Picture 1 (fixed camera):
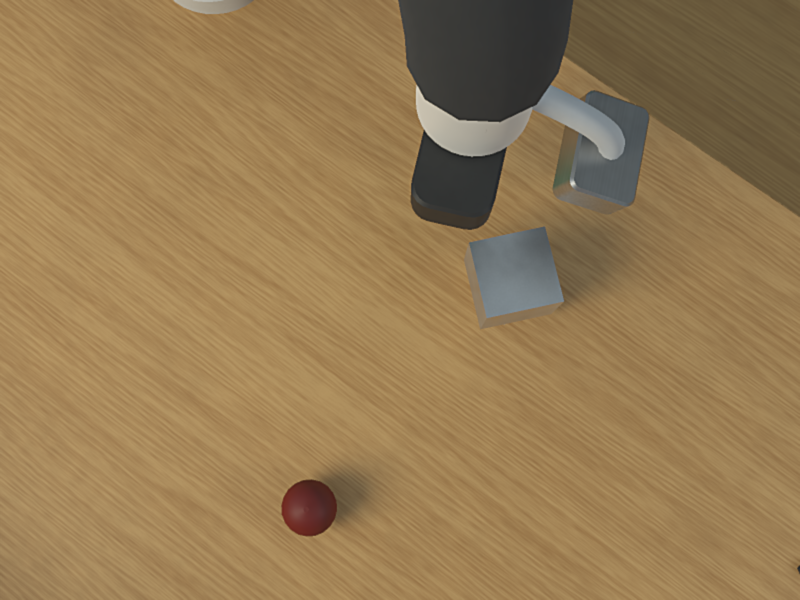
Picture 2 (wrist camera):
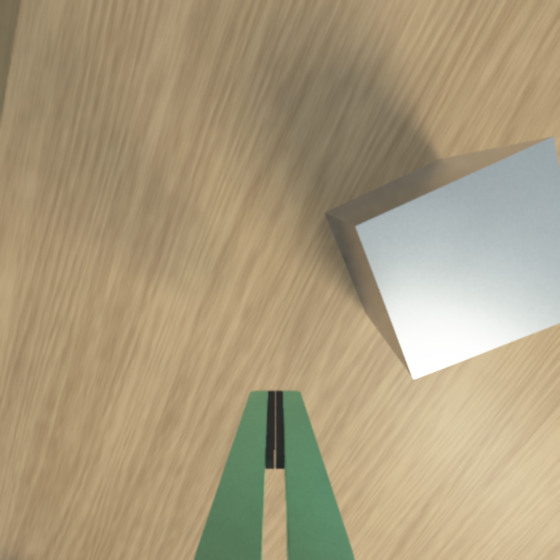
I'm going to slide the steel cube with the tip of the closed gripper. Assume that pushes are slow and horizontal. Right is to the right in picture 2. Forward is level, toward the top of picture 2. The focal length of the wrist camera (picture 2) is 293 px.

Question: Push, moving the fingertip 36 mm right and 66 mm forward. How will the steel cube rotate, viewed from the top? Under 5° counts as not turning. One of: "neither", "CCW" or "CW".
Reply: CW

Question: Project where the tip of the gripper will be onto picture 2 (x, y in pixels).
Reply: (400, 194)

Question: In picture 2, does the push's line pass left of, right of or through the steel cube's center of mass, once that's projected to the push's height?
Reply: Left of it

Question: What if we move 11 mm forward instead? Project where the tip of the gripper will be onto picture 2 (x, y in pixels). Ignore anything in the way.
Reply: (275, 367)
